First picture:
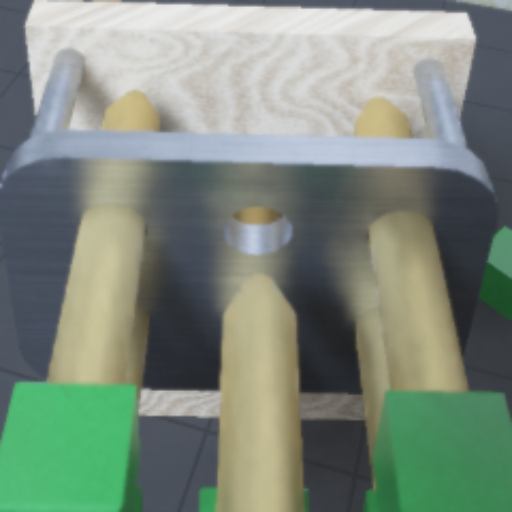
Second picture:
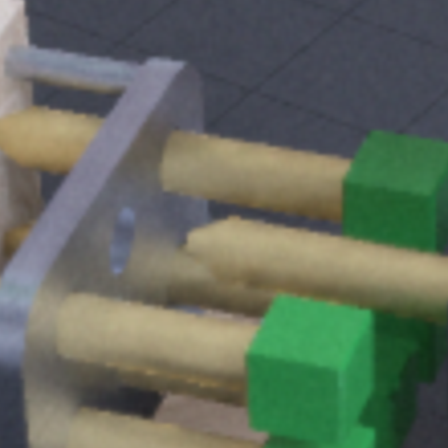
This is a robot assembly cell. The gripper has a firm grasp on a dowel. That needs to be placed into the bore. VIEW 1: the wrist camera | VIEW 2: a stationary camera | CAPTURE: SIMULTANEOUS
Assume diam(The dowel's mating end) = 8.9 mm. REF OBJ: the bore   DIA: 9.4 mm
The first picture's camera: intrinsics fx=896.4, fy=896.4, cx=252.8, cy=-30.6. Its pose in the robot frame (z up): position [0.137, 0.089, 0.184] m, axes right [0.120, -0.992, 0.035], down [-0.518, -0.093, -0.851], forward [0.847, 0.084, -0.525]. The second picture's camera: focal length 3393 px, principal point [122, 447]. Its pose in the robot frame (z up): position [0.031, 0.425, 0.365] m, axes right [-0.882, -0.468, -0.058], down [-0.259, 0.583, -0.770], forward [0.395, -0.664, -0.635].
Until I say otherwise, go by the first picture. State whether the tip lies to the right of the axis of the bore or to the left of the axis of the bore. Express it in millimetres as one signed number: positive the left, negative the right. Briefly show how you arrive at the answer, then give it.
Tip at [259, 283], bore at [257, 231]
Gap along the axis ≈ 10.1 mm
Pushed straight in, it lands at [258, 223]
Its miss has a component of 1.3 px to the right
Scale that way ≈ 7.25 px/mm
Offset = 1.3 / 7.25 = 0.2 mm
Final answer: -0.2
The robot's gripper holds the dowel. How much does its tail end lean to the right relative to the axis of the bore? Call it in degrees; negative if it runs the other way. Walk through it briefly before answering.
Tip at [259, 283]
20 mm back along its center line: [260, 435]
If it were straight, that would be at [260, 434]
The difference has a component of 0.1 px to the left
At about 9.17 px/mm, that's 0.1 / 9.17 = 0.0 mm
Its tail end leans asin(0.0 / 20) = 0° that way
Final answer: 0
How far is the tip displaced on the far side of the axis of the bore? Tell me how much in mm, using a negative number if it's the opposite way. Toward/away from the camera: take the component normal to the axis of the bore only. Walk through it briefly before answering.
The first picture: tip at [259, 283], bore at [257, 231]
The second picture: tip at [190, 242], bore at [122, 240]
Let g be the gap along the axis, d the offset away from the first picture's camera, and s the offset to the right in the first picture
s ≈ 0.2 mm
In the first picture it looks 6.4 mm out along the axis: 0.74 g + 0.67 d = 6.4
In the second picture it looks -1.3 mm across the axis (down is positive): 0.76 d - 0.65 s = -1.3
Solving: g = 10.0 mm, d = -1.5 mm
Final answer: -1.5
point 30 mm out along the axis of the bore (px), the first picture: [258, 442]
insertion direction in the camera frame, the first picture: [0.00, -0.52, 0.85]
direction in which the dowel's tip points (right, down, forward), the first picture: [0.00, -0.53, 0.85]
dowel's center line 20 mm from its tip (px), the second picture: [328, 268]
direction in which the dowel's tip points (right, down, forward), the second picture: [-0.93, -0.19, 0.31]
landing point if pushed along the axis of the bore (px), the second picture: [122, 230]
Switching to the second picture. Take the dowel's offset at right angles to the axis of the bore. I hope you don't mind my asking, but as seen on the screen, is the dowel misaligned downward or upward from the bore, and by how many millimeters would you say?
Upward, 1.3 mm
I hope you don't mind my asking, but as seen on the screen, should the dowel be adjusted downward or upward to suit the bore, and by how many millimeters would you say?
Downward, 1.3 mm
